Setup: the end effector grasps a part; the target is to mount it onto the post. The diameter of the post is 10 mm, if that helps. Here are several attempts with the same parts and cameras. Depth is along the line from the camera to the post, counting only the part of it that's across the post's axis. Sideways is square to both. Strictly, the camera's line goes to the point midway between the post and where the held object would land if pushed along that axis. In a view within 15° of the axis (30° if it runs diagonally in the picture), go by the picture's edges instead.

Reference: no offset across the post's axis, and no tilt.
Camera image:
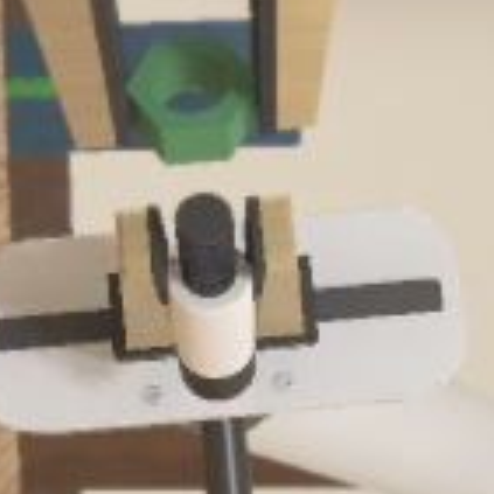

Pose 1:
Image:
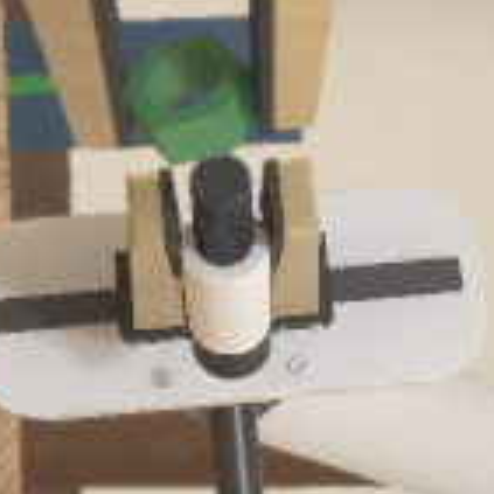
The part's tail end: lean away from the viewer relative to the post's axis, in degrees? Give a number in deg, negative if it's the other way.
+5.7
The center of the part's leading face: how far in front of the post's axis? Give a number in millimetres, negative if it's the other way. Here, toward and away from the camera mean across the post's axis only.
-1.2
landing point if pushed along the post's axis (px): (205, 172)

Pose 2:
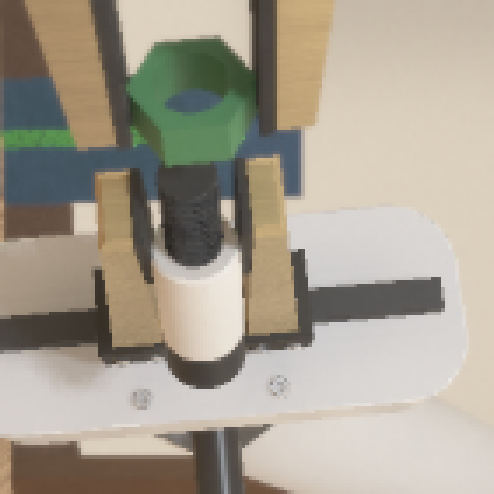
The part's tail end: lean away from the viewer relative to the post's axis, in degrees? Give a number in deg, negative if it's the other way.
-2.8
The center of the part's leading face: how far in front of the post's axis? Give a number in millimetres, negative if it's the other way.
0.0
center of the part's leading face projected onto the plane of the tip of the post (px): (199, 172)

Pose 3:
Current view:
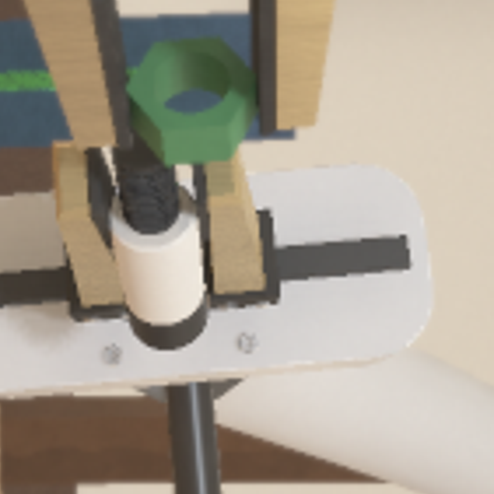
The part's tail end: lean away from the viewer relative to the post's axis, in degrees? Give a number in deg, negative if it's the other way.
+0.1
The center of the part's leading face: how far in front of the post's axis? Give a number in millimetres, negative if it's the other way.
+5.3
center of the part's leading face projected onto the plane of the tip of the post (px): (198, 165)

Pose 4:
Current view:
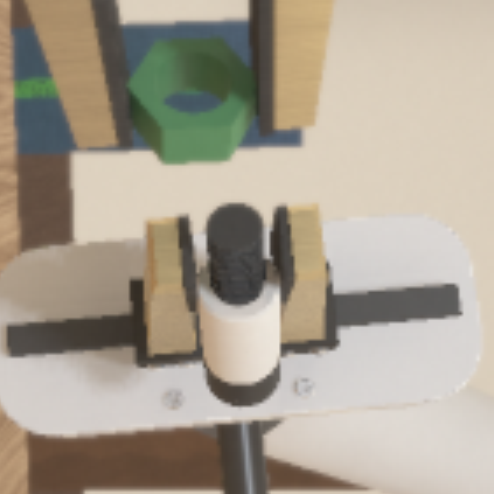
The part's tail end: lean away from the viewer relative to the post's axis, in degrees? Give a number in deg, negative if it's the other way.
-0.1
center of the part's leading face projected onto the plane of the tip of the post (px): (202, 227)

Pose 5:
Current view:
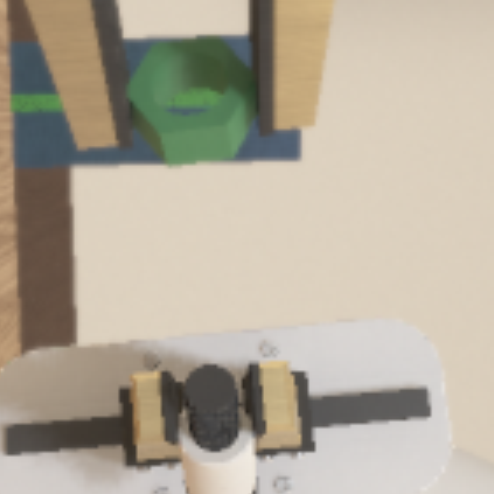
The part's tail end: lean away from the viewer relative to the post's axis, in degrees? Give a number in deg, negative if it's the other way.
-0.9
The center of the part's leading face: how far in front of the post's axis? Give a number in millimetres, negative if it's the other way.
-13.6
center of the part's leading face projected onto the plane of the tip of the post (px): (215, 320)

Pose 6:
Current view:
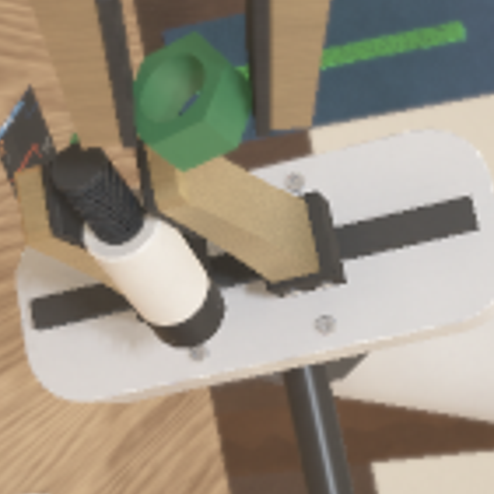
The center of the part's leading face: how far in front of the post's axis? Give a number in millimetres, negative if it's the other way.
+18.3
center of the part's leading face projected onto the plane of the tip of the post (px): (234, 168)

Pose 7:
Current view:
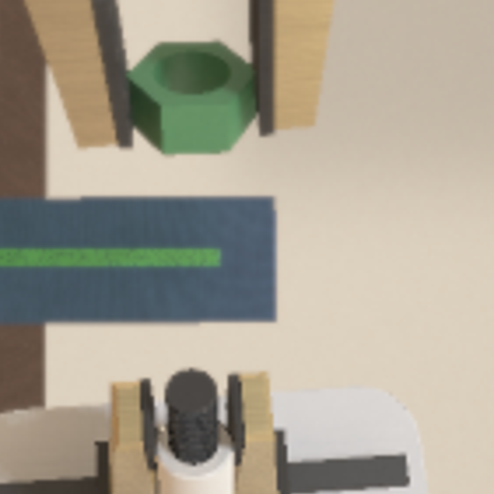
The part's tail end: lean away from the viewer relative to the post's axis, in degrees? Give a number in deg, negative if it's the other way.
+8.4
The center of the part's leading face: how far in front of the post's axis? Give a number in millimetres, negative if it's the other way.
-3.5
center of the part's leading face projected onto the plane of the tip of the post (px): (202, 373)
